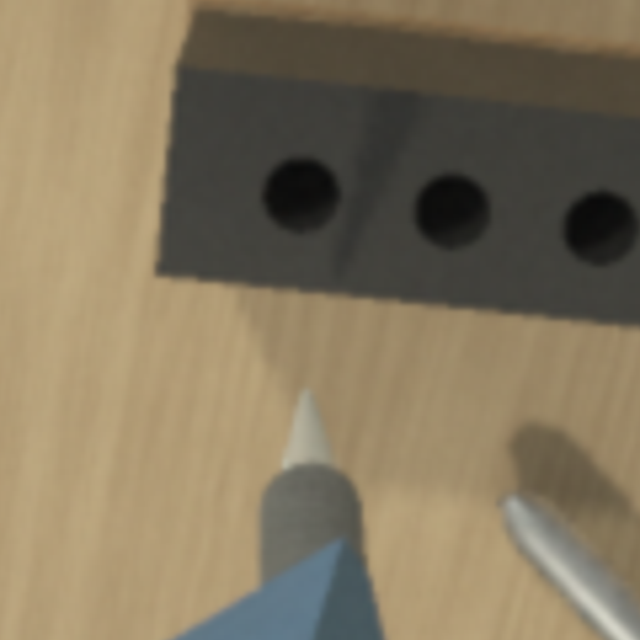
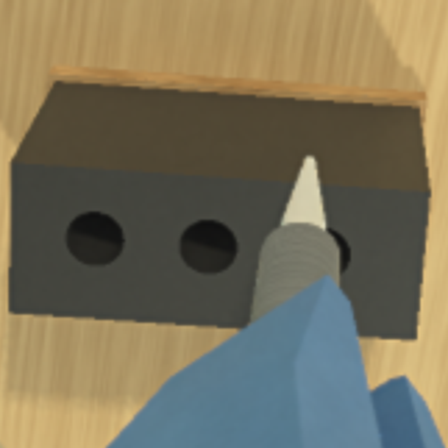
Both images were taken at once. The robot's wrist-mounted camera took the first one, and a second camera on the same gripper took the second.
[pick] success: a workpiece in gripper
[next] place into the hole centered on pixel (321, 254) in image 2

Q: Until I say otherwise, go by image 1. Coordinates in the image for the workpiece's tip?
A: (307, 396)
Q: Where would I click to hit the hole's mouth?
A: (301, 195)
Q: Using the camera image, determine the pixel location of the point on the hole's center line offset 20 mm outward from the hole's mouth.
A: (299, 245)
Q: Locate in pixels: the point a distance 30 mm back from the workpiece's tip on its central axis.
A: (310, 504)
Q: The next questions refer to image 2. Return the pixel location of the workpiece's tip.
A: (309, 161)
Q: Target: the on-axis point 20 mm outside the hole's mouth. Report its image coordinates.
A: (319, 315)
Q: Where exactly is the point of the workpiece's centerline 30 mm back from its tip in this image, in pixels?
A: (300, 253)
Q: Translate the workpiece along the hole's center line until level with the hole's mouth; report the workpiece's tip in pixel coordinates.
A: (311, 132)
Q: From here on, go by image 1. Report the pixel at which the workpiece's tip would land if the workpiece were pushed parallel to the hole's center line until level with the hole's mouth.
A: (307, 360)
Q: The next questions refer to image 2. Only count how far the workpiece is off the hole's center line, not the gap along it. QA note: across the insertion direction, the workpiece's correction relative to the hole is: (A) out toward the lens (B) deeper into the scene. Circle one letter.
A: B
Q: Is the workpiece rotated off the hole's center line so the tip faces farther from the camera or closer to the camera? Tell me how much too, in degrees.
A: closer, 0.6°
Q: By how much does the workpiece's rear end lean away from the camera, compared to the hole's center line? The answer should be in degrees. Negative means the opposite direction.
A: +0.6
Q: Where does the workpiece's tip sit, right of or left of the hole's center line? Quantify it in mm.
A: left, 2 mm
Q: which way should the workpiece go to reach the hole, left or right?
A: right
